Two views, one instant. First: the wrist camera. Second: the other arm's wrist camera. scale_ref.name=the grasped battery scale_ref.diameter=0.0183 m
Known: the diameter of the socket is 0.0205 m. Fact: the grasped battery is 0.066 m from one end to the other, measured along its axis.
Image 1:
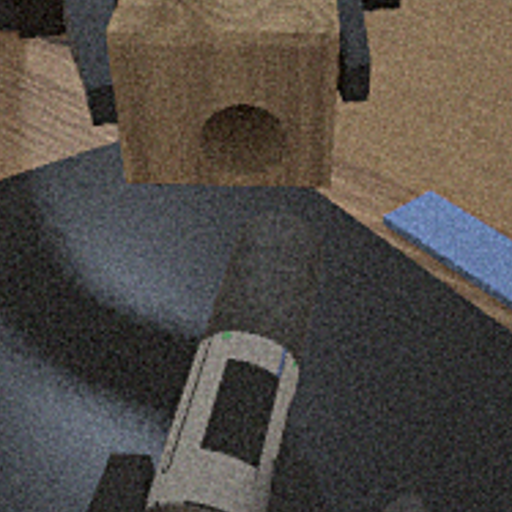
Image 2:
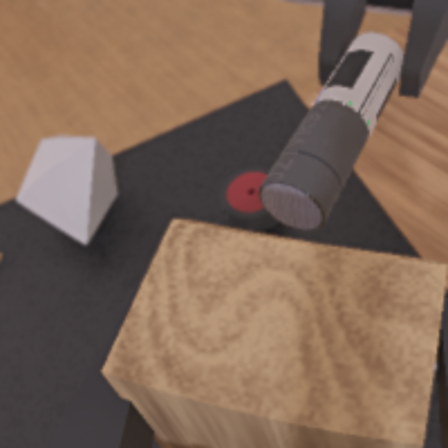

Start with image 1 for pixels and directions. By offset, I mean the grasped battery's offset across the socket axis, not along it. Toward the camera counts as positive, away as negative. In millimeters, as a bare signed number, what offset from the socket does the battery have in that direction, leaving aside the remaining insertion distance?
-3.8
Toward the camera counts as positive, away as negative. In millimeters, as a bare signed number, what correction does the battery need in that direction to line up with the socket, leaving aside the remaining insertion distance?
3.8
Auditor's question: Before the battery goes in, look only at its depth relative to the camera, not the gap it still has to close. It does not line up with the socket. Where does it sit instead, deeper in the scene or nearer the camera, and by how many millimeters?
Deeper in the scene, 3.8 mm
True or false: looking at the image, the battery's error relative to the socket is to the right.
True
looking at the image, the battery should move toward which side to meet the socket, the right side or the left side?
the left side
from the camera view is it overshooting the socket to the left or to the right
to the right
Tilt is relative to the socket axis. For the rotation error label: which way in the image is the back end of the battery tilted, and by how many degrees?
Left, 10°
